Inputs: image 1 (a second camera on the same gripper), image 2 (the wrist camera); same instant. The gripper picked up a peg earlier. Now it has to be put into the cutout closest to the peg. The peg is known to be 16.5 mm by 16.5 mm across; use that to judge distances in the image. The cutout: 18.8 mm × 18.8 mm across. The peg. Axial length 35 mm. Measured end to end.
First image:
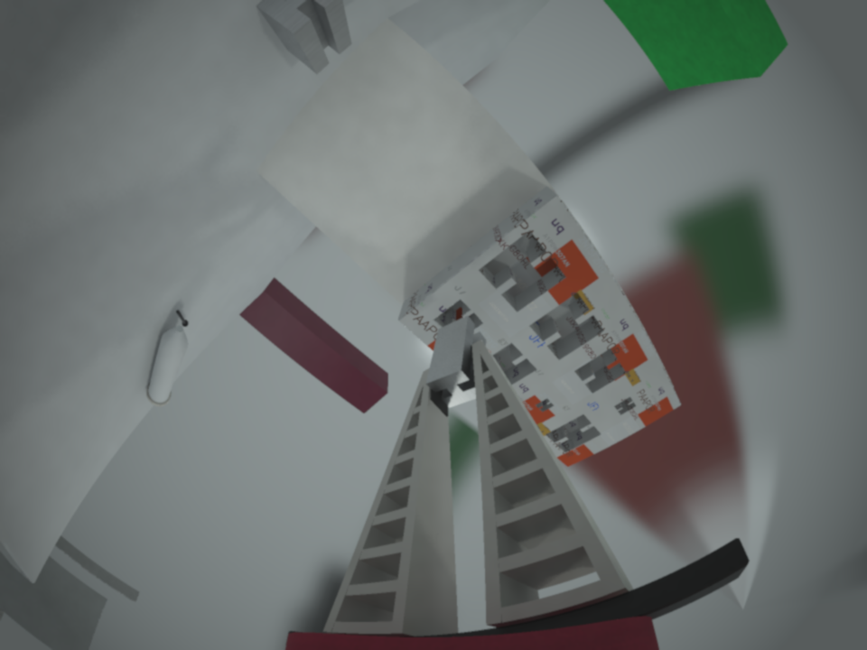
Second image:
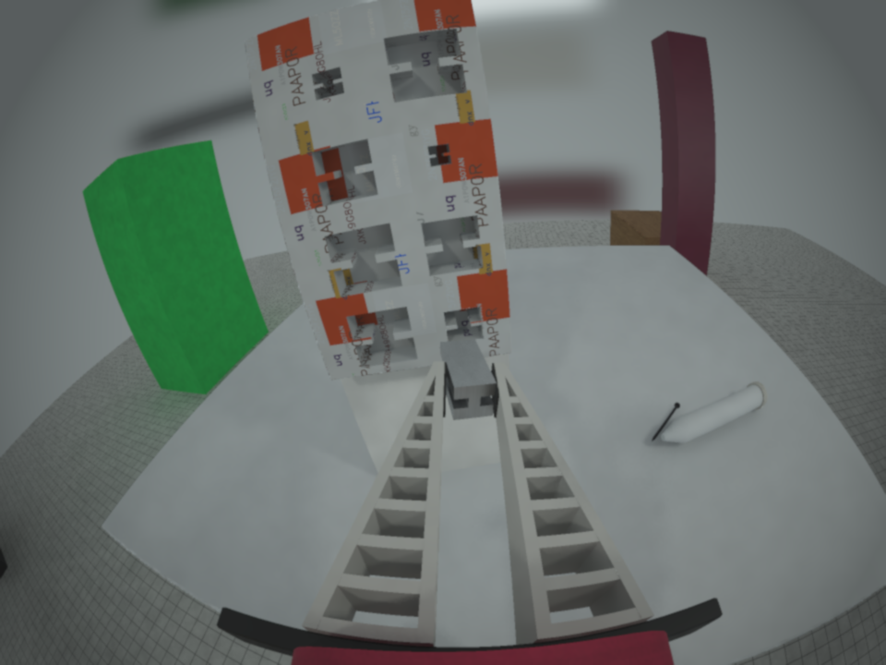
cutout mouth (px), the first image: (458, 321)
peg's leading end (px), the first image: (462, 334)
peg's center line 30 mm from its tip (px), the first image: (456, 380)
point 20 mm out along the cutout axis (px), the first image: (457, 343)
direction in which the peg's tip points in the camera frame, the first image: [0.15, -0.60, 0.78]
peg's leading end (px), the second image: (457, 355)
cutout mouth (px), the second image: (463, 325)
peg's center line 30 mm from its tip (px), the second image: (471, 394)
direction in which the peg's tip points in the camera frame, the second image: [-0.16, -0.46, 0.87]
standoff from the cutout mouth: 22 mm
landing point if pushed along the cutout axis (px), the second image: (453, 333)
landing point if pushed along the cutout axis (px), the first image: (462, 310)
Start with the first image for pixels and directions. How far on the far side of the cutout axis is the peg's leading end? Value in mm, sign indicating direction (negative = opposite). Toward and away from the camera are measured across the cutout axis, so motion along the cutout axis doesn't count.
-7
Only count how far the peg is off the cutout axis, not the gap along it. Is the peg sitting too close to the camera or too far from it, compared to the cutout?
Too close
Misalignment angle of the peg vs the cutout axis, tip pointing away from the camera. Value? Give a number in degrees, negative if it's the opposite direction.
-4
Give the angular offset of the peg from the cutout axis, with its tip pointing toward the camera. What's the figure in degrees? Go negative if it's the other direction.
4
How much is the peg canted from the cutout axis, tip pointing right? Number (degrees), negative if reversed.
4
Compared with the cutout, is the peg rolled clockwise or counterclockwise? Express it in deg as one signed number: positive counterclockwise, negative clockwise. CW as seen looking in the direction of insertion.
-9
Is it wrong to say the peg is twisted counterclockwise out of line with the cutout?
Yes
